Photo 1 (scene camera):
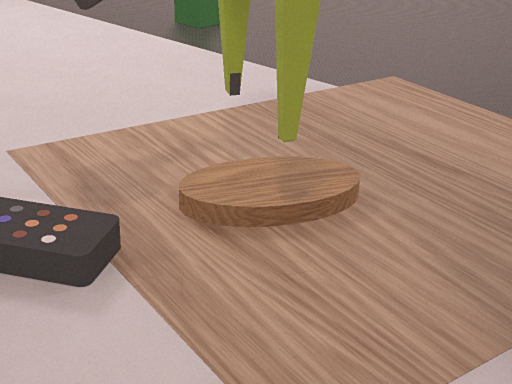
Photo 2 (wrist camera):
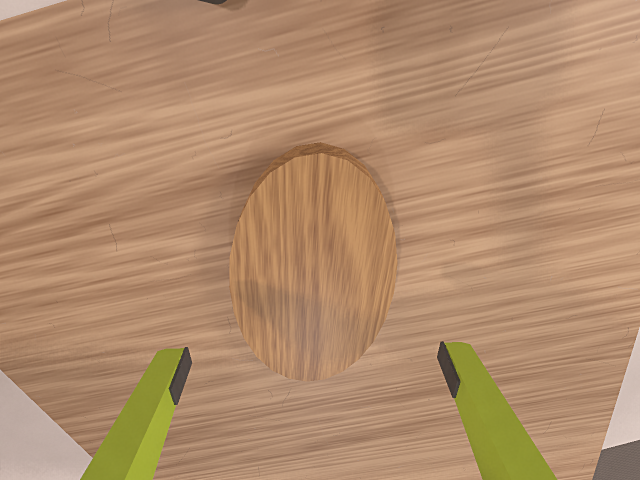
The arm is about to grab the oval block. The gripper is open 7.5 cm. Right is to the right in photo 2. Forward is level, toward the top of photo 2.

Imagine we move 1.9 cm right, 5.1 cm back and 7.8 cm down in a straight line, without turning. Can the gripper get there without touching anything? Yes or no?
No
